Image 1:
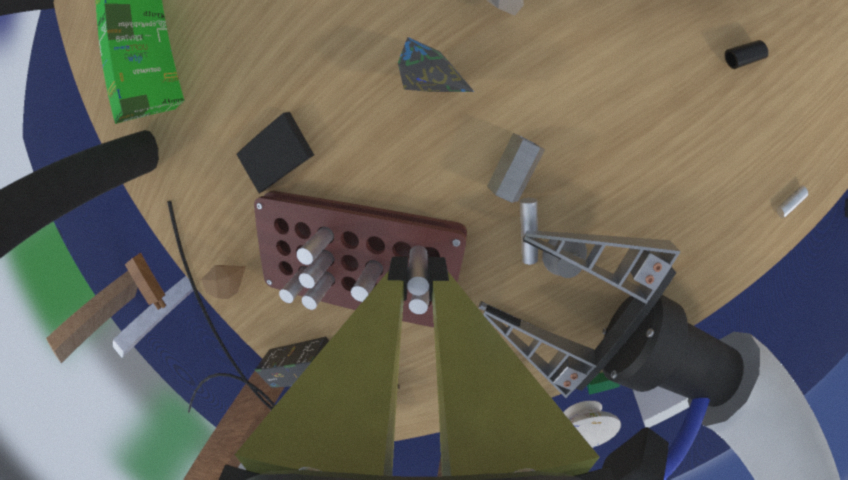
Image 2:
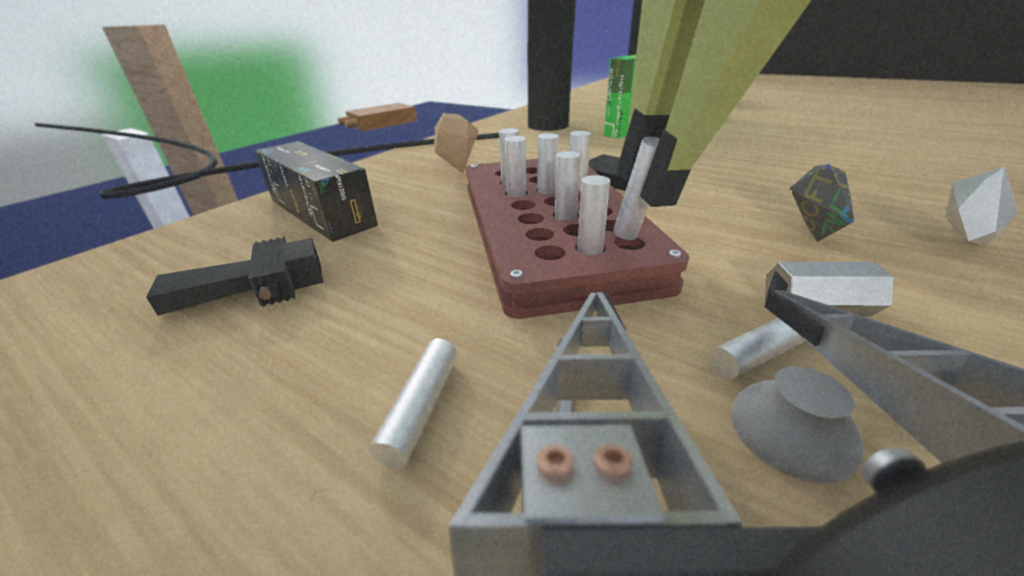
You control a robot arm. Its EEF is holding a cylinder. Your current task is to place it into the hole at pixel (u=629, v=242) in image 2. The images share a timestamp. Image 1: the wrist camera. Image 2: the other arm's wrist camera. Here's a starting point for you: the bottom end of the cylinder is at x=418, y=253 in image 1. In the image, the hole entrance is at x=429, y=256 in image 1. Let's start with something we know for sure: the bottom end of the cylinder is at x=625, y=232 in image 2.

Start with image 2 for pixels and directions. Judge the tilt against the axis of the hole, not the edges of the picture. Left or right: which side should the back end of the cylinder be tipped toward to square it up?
Left
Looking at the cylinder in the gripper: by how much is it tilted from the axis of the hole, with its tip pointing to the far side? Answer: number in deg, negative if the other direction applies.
5
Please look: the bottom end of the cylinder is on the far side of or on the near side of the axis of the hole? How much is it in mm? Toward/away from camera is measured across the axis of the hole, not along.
6 mm to the far side
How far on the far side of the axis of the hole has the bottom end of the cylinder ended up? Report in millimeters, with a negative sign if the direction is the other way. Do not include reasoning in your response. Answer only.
6
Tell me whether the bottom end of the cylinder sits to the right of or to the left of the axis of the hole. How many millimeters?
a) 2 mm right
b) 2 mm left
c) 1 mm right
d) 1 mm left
b
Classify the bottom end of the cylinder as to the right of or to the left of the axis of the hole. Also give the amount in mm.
2 mm left
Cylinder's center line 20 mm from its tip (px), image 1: x=418, y=268
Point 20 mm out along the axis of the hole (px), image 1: x=424, y=274
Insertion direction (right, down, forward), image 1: [0.16, -0.44, 0.88]
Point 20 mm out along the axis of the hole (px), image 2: x=636, y=194
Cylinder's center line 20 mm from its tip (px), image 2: x=640, y=189
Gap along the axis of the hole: 1 mm
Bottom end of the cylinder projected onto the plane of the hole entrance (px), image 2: x=625, y=235
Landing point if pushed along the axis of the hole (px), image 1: x=418, y=252
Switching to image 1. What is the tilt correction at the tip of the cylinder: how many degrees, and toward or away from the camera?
8° toward the camera
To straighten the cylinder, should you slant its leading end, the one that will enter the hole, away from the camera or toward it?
toward
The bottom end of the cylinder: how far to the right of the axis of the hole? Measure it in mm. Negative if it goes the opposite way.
-7
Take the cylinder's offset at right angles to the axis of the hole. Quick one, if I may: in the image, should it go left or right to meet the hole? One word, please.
right
